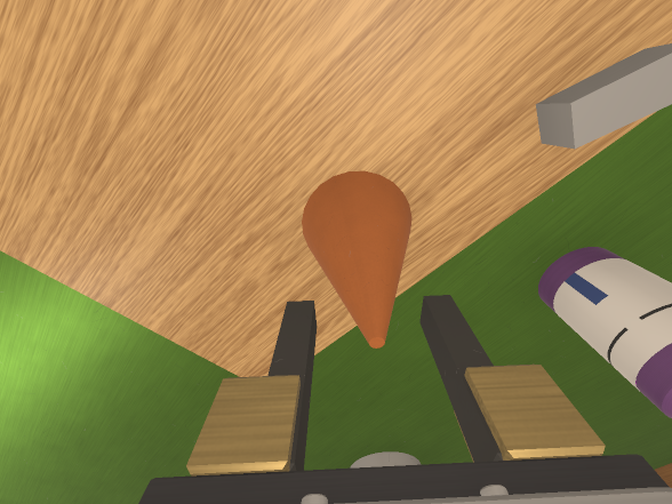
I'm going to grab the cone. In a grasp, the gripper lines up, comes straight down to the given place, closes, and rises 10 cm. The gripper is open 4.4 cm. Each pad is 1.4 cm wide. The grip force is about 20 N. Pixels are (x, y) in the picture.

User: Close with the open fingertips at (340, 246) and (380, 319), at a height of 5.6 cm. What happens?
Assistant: It's held firmly, and lifts cleanly.
